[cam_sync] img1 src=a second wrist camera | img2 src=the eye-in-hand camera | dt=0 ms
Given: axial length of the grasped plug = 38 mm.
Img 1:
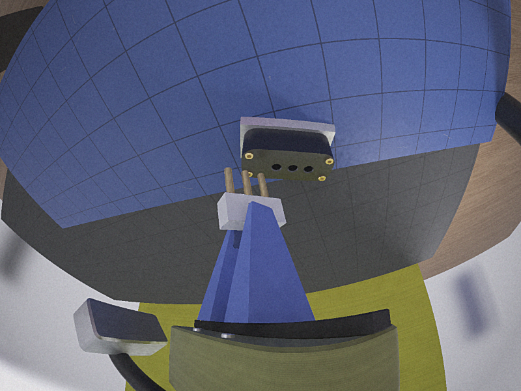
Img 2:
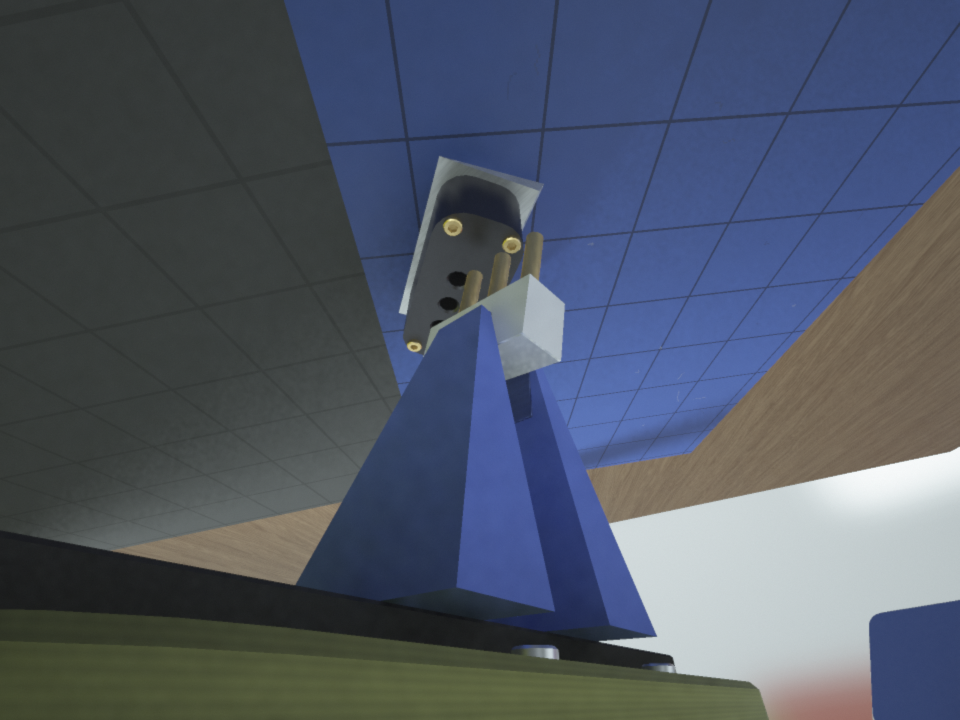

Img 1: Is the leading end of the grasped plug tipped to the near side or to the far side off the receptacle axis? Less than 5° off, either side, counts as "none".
near side
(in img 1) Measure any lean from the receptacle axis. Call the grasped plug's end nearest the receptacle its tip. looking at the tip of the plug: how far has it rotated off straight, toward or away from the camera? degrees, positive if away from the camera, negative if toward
-6.3°
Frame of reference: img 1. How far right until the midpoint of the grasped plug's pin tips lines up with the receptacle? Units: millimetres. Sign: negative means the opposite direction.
+33.2
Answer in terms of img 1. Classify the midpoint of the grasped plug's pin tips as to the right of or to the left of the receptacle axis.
left
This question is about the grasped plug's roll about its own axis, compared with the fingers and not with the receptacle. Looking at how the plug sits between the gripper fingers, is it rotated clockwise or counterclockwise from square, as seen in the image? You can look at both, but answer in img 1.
Counterclockwise
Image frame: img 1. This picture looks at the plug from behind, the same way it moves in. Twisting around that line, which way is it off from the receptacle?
Clockwise.
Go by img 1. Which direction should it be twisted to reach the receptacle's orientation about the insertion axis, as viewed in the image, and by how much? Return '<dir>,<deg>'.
counterclockwise,25.7
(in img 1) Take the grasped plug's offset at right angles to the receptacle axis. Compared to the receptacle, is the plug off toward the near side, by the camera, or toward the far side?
Toward the near side, 11.1 mm.
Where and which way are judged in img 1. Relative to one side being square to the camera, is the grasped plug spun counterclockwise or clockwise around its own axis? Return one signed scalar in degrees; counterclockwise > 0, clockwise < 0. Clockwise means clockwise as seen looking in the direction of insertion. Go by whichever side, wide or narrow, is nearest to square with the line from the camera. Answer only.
-31.3
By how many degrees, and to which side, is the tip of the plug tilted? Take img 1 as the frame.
10.8° to the left
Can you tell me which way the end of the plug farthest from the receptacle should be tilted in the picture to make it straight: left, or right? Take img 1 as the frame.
Left
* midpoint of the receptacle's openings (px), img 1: (292, 168)
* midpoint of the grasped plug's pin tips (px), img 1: (244, 172)
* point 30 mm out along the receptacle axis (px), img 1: (296, 203)
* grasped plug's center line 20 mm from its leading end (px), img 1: (249, 199)
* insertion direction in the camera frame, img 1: [0.02, -0.82, 0.57]
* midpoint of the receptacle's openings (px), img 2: (448, 305)
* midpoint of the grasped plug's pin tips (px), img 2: (502, 258)
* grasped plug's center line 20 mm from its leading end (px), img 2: (493, 312)
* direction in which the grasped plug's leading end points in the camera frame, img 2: [0.14, -0.85, 0.51]
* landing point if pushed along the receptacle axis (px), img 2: (501, 233)
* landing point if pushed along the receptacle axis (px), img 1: (245, 158)
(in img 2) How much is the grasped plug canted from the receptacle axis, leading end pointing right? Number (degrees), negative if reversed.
+8.1
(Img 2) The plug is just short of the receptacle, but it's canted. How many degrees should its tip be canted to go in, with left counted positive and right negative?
+8.1°
